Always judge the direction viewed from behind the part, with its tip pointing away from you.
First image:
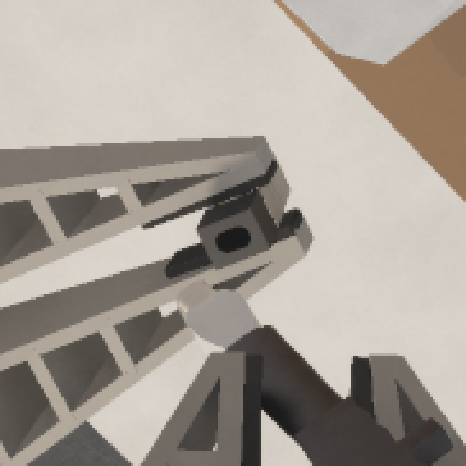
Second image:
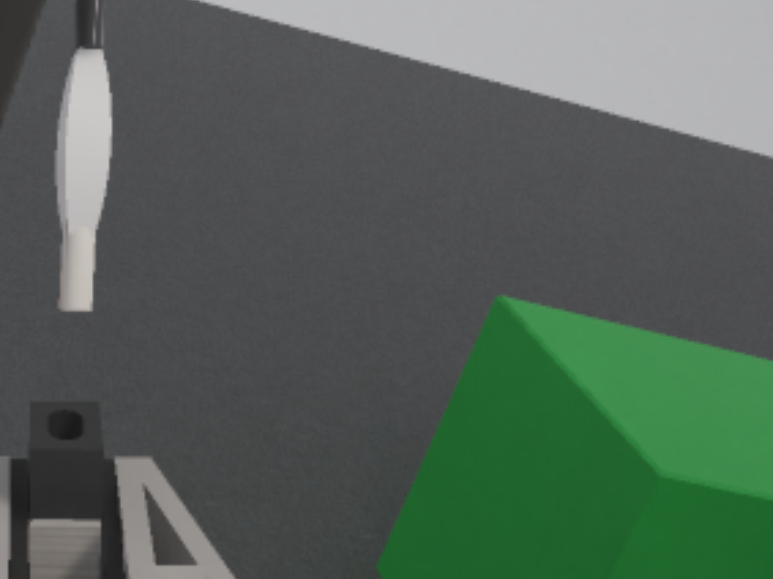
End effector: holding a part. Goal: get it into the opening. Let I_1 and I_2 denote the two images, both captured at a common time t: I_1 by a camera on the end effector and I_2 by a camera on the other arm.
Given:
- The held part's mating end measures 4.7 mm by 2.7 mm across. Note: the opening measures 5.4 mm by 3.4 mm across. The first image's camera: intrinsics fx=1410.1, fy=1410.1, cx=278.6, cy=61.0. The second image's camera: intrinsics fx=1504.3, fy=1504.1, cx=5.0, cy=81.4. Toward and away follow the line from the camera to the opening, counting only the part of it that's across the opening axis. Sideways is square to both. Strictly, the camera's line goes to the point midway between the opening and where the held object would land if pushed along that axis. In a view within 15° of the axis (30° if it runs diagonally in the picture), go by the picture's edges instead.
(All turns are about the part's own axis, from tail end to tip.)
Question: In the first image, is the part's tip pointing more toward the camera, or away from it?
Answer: away
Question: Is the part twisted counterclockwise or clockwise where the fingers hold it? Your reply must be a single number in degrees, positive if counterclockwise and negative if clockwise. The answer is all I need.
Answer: 31.8
